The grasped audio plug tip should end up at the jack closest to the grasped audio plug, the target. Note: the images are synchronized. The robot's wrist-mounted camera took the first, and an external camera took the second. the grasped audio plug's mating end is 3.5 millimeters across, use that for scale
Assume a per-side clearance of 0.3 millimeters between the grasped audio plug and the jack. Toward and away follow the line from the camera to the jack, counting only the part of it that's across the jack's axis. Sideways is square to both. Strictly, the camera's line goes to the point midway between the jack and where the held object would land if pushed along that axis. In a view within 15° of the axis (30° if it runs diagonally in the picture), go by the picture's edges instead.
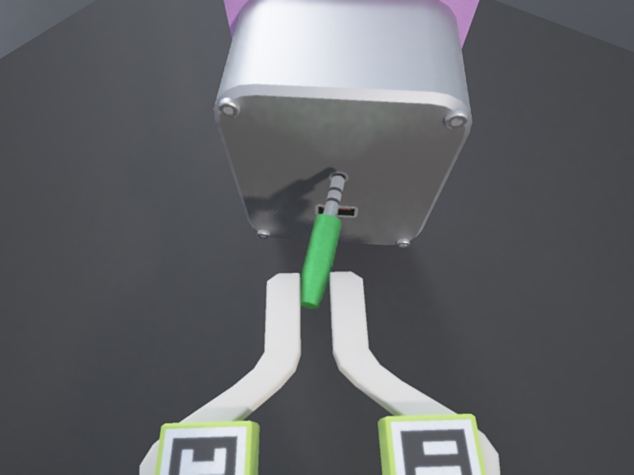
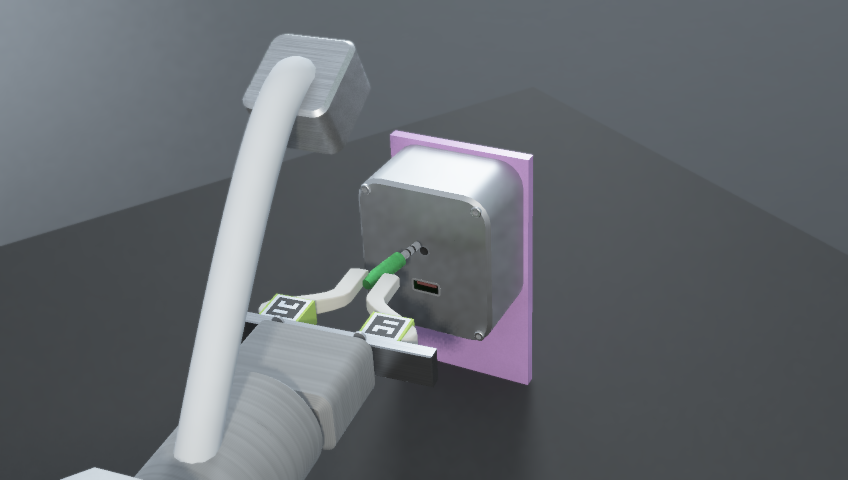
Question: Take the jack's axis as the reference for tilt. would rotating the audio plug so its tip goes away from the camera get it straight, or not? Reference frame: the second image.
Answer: yes

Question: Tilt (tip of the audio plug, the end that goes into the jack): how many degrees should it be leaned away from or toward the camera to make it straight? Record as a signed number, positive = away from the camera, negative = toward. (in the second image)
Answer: 5°

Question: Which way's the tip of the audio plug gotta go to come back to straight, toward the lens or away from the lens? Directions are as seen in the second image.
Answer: Away

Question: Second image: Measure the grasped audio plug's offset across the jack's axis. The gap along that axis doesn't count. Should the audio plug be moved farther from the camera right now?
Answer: Yes

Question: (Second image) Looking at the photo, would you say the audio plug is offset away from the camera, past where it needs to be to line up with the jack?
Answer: No

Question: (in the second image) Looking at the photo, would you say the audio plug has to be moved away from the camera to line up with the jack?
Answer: Yes

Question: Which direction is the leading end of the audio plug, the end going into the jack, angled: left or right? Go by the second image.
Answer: right

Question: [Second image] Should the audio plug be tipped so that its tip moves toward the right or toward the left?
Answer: Its tip should move toward the left.

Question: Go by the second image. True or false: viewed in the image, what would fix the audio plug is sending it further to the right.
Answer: True

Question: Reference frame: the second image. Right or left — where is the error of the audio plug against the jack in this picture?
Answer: Left
